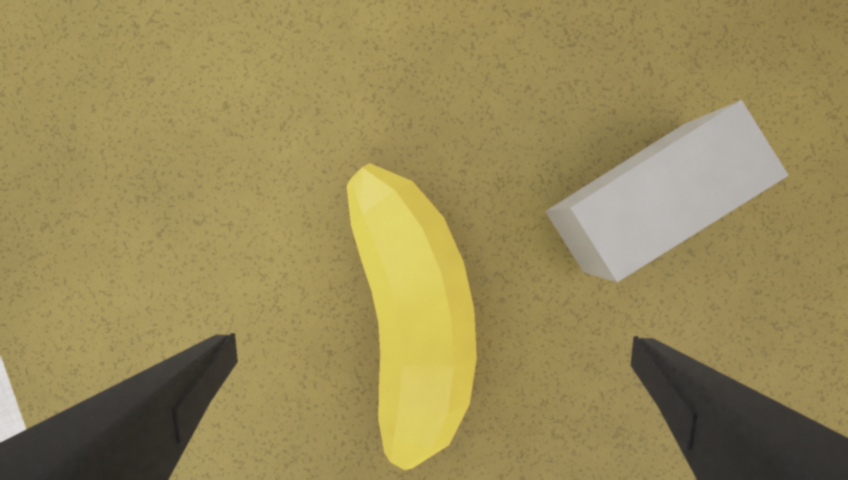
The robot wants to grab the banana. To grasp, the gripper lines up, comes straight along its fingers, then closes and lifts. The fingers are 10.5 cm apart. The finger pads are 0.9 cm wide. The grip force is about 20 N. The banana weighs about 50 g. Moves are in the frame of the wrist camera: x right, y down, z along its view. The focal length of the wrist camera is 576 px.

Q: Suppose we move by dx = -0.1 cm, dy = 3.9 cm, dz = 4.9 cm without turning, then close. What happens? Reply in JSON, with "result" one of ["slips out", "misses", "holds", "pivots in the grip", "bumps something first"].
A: {"result": "holds"}

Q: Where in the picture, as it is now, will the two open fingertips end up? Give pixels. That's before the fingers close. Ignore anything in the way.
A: (279, 430) and (578, 433)

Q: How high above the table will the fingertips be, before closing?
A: 0.4 cm

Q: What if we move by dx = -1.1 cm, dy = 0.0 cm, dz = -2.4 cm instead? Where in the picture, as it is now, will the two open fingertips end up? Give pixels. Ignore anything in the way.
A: (154, 366) and (620, 371)
